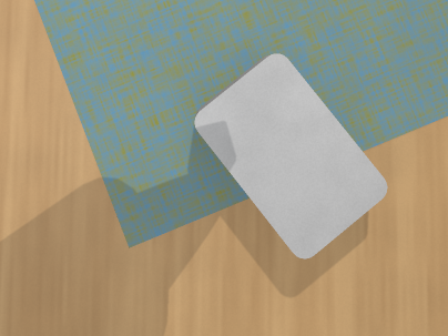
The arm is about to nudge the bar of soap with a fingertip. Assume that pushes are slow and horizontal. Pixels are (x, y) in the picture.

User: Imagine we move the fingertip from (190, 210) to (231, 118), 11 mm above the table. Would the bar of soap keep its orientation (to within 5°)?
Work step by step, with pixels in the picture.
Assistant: In the picture, it goes mostly up.
The center of mass is at (286, 150).
The push's line passes left of the center of mass.
Pushing up, left of the center of mass, turns it clockwise.
Answer: No
